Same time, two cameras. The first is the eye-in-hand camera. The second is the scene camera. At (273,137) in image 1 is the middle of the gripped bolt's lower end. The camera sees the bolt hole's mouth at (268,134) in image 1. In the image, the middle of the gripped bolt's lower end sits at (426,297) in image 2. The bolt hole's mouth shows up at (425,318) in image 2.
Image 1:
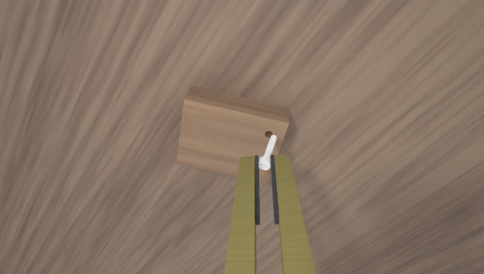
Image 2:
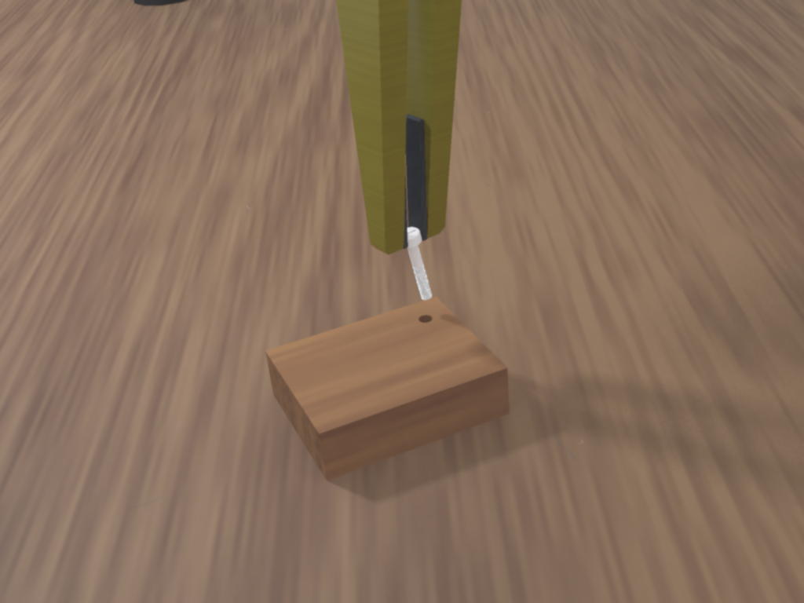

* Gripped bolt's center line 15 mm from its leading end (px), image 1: (267,156)
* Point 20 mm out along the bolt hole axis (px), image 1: (267,159)
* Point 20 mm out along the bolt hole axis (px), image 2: (419,255)
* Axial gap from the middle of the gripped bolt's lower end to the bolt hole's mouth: 5.2 mm
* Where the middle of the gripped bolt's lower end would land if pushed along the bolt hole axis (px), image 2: (428,312)
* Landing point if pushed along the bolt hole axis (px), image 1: (274,131)

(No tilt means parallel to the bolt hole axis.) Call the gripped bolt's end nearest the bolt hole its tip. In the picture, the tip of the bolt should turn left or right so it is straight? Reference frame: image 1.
left

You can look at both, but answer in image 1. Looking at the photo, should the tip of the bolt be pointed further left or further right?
It should be pointed further left.

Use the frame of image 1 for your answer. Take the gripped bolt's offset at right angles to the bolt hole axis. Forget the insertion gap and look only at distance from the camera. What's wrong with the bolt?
Too close to the camera.

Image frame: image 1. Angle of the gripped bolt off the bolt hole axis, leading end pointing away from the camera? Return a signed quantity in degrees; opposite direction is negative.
+0.2

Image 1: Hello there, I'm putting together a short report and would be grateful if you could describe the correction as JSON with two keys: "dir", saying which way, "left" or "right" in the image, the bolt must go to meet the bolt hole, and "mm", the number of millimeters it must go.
{"dir": "left", "mm": 2.5}

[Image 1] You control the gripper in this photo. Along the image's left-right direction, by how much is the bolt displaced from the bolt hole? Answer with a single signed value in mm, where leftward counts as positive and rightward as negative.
-2.5 mm

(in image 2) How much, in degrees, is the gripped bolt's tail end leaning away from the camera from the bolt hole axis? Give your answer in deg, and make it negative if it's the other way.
-6.1
